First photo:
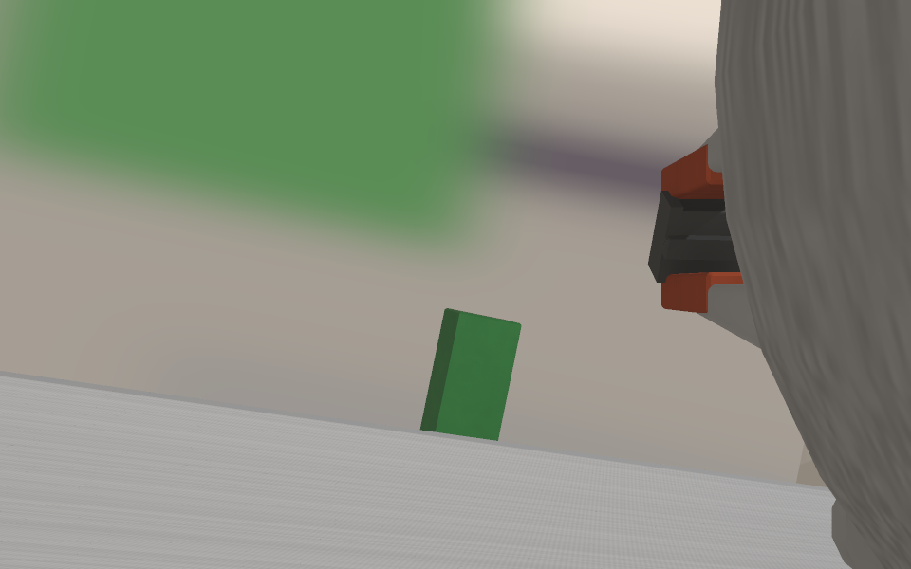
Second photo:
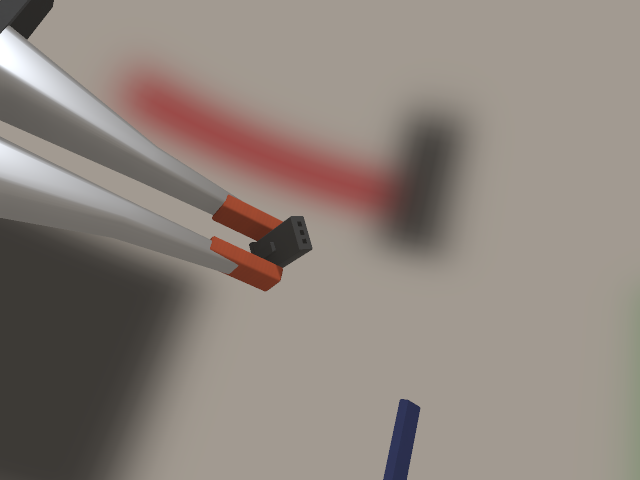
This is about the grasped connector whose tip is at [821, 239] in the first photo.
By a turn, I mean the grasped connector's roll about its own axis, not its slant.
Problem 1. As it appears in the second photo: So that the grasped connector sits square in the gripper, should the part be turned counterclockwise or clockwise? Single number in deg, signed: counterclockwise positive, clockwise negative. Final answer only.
-31
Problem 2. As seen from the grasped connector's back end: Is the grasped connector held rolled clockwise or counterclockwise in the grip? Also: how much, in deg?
clockwise, 31°
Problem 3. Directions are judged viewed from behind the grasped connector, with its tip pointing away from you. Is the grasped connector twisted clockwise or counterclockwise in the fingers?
clockwise
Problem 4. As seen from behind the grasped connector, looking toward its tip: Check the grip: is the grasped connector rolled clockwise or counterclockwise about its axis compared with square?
clockwise
